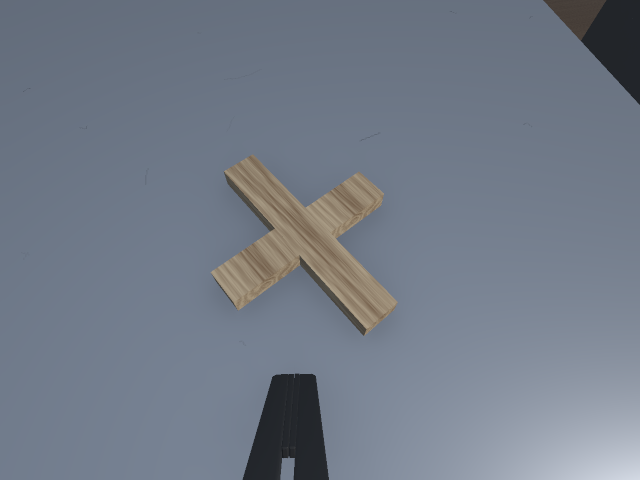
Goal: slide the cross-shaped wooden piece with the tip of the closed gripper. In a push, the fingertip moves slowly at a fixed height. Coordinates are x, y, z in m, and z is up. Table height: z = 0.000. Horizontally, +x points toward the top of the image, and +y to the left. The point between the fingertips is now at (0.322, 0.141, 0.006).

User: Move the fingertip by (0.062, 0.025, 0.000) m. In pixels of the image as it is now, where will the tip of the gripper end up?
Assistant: (249, 250)

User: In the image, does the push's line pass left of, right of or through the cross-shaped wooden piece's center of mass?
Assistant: Left of it

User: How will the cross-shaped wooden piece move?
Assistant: It slides, and turns clockwise by about 25° (seen from above).

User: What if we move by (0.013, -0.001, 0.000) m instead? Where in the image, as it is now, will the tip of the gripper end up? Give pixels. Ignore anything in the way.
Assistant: (298, 348)

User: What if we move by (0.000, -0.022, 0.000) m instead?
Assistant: (346, 377)

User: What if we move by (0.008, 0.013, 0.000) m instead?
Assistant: (264, 359)
